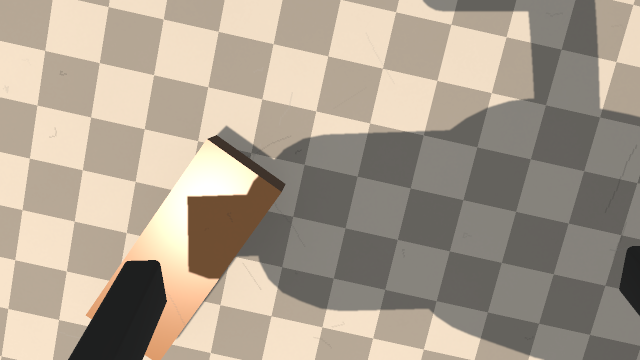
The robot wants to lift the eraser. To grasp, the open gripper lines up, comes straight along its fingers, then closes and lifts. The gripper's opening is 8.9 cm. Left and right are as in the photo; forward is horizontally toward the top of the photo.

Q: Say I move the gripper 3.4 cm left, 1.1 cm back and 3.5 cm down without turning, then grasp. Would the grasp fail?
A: No.

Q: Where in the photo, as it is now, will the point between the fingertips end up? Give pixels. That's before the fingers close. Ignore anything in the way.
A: (247, 271)
